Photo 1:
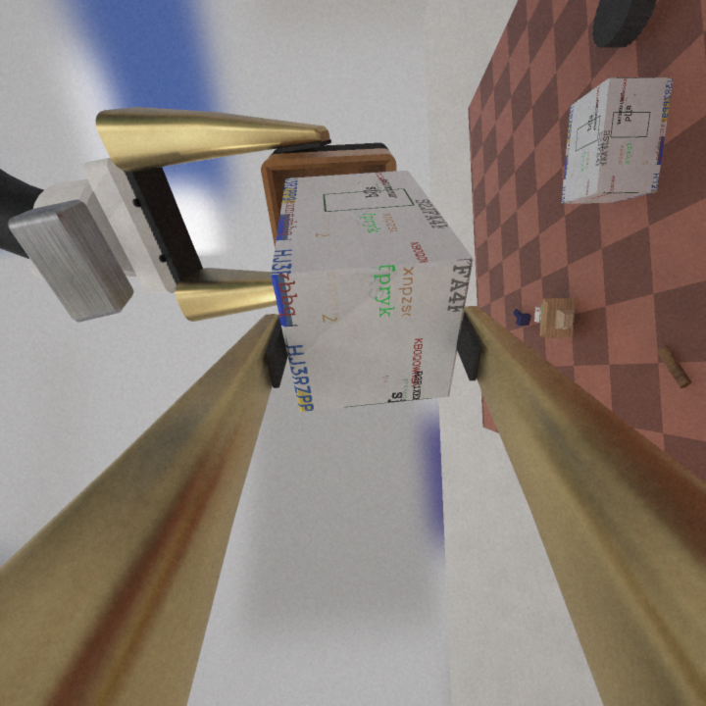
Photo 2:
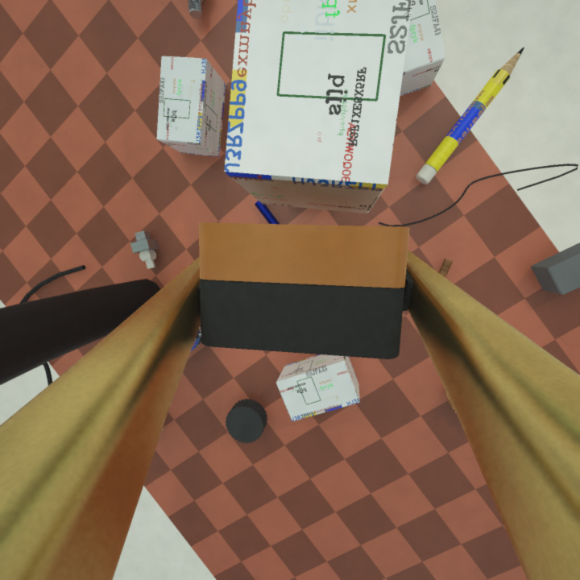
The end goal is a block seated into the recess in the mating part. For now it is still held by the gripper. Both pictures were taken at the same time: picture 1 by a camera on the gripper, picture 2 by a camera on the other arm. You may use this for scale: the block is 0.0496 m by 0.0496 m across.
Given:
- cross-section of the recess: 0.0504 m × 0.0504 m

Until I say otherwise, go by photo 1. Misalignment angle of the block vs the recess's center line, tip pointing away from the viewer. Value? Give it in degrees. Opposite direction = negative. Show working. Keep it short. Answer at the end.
Tip at (350, 232)
50 mm back along its center line: (362, 290)
If it were straight, that would be at (354, 281)
The difference has a component of 9.3 px away from the viewer
At about 2.65 px/mm, that's 9.3 / 2.65 = 3.5 mm
Its tail end leans asin(3.5 / 50) = 4° that way, so its tip points toward the viewer
Answer: -4
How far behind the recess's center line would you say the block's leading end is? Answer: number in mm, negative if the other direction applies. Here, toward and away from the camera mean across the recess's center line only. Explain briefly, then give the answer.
Photo 1: tip at (350, 232), recess at (333, 226)
Photo 2: tip at (309, 197), recess at (308, 229)
Let g be the gap along the axis, d the offset away from photo 1's camera, and s the offset to the right in photo 1
s ≈ 7.7 mm
In photo 1 it looks 2.3 mm out along the axis: 0.3 g + 0.95 d - 0.07 s = 2.3
In photo 2 it looks 11.9 mm out along the axis: 1.0 g + 0.01 d - 0.04 s = 11.9
Solving: g = 12.2 mm, d = -0.9 mm
Answer: -0.9
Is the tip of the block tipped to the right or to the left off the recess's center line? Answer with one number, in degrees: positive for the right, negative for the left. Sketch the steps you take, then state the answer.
Tip at (350, 232)
50 mm back along its center line: (362, 290)
If it were straight, that would be at (354, 281)
The difference has a component of 8.9 px to the right
At about 2.9 px/mm, that's 8.9 / 2.9 = 3.1 mm
Its tail end leans asin(3.1 / 50) = 4° that way, so its tip points to the left
Answer: -4
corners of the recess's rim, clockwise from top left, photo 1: (271, 171), (386, 165), (386, 272), (288, 278)
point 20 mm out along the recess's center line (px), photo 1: (333, 240)
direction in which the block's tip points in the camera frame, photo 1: [-0.11, -0.64, 0.76]
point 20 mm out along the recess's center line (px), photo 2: (310, 171)
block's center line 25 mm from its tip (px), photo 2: (317, 129)
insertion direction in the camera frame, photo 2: [-0.03, 0.99, 0.15]
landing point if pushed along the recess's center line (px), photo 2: (308, 230)
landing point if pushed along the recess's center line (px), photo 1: (349, 224)
